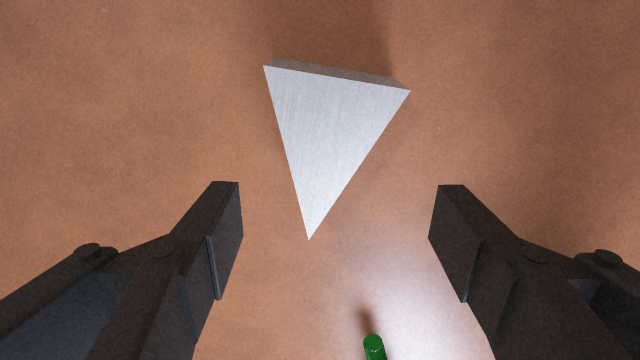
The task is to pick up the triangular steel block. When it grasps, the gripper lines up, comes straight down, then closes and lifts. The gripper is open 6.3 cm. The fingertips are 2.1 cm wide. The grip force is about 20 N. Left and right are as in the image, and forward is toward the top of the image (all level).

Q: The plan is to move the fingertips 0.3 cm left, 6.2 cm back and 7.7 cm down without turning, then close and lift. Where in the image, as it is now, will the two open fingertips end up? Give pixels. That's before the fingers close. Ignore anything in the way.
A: [272, 231] and [373, 232]

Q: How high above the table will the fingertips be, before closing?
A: 1.6 cm

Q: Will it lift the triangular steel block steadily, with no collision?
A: No.

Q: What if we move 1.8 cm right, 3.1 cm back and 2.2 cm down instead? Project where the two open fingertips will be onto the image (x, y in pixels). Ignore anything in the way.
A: [301, 243] and [446, 245]

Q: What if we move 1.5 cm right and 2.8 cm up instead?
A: [277, 267] and [526, 270]

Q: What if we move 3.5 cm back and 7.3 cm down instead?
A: [275, 195] and [383, 197]
